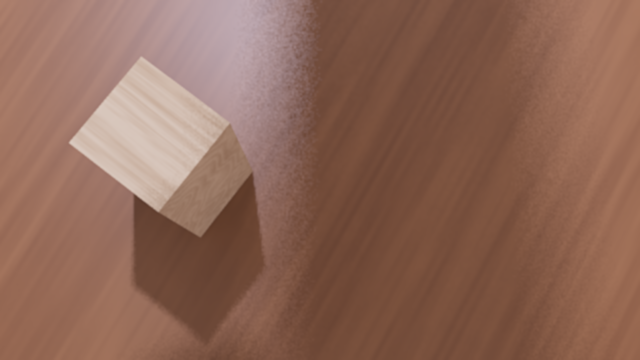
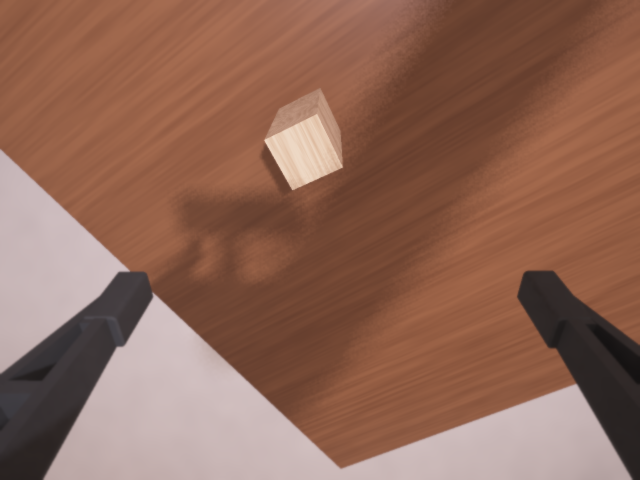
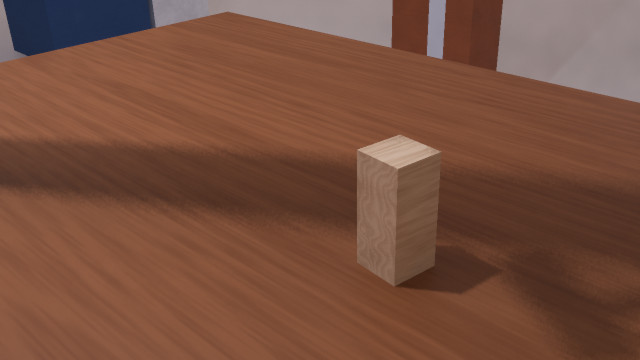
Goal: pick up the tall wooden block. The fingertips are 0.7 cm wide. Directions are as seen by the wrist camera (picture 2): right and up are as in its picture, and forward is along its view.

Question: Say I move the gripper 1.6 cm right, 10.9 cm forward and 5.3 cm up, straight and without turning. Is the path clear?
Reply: Yes

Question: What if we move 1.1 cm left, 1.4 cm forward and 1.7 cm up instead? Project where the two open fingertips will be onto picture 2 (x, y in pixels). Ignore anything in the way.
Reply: (136, 227) and (465, 225)

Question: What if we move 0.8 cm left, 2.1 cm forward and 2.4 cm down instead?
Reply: (150, 349) and (464, 350)
